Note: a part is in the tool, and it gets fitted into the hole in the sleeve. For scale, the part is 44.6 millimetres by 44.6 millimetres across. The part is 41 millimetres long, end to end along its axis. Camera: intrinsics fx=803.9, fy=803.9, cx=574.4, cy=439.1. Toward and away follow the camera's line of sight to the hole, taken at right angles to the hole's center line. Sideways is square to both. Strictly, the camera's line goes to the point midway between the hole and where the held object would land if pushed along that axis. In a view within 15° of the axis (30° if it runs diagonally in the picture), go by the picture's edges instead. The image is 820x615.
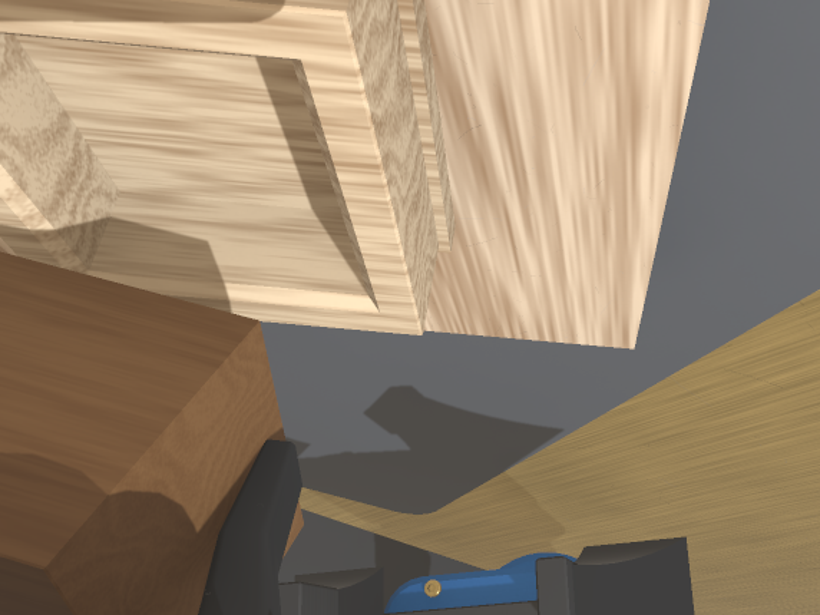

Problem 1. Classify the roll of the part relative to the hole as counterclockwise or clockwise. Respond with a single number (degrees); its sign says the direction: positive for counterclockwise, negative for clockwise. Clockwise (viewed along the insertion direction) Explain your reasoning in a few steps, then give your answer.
Across its leading end, its midline runs from x=19, y=361 to x=285, y=435
Matched to the hole, that would run from x=20, y=362 to x=285, y=433
So it's rolled about 1° clockwise
Final answer: -1
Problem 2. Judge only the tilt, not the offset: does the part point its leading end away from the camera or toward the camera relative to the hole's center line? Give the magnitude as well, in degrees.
away, 10°
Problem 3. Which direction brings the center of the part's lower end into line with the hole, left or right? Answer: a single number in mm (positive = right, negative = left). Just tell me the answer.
-6.4
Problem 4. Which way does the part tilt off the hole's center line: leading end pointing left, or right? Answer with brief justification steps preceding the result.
Leading end at x=150, y=397
30 mm back along its center line: x=8, y=551
If it were straight, that would be at x=86, y=589
The difference has a component of 86.4 px left
At about 8.74 px/mm, that's 86.4 / 8.74 = 9.9 mm
Its rear end leans asin(9.9 / 30) = 19° that way, so its leading end points right
Final answer: right
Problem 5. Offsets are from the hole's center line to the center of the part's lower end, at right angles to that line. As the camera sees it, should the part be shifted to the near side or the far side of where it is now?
the near side
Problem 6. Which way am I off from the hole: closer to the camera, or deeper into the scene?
Deeper into the scene.
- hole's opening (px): x=167, y=196
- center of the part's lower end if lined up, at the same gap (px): x=122, y=319
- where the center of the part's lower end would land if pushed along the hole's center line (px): x=186, y=288
